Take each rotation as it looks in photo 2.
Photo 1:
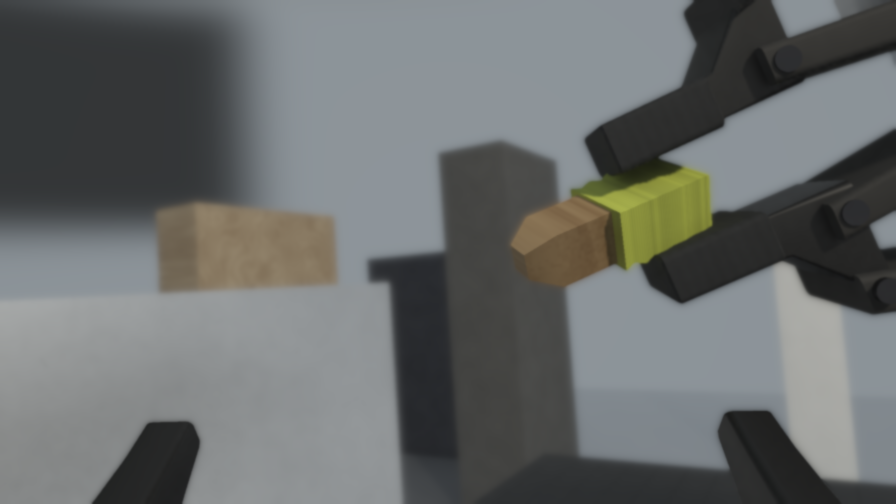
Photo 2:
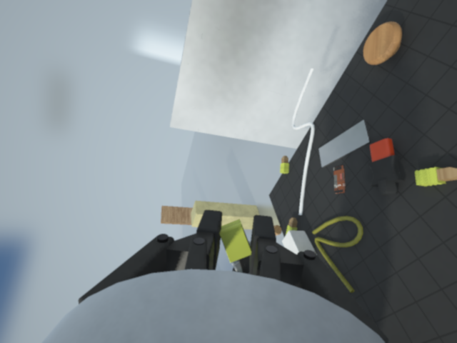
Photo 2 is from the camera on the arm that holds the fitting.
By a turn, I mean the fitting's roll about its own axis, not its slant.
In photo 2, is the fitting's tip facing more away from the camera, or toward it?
away

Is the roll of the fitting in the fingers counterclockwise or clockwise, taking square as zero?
counterclockwise
